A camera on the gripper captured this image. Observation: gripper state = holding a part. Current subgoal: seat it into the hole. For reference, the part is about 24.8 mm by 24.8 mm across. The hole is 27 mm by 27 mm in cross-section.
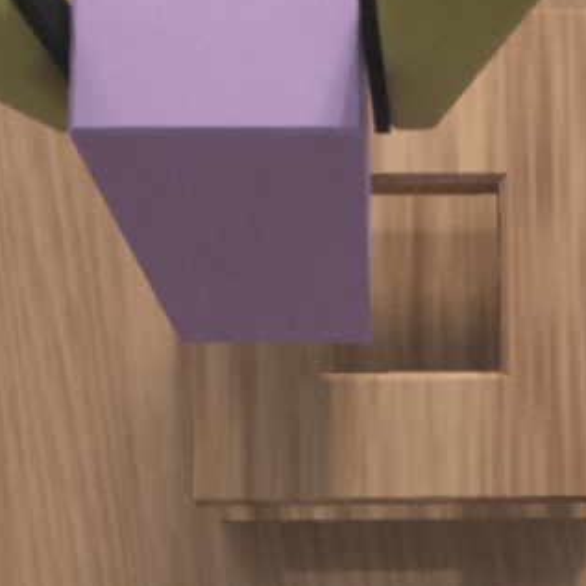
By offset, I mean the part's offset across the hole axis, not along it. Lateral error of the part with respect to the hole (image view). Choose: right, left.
Left
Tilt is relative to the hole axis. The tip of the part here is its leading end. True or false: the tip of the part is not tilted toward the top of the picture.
True
